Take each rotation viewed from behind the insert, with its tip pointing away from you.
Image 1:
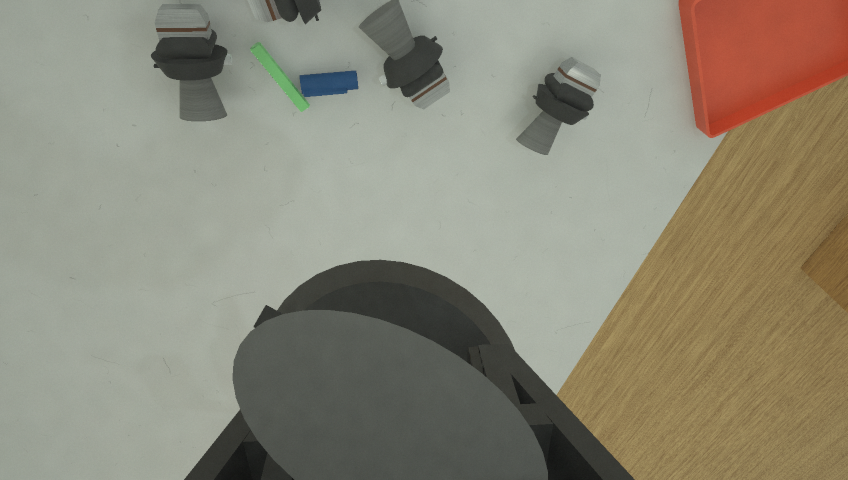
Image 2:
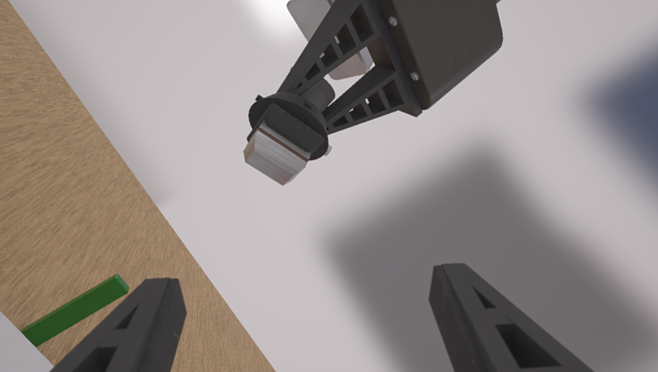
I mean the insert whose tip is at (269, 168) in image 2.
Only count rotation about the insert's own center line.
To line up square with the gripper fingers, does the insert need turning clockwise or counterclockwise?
counterclockwise

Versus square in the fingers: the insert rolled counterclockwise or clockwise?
clockwise

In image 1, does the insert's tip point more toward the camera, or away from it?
away
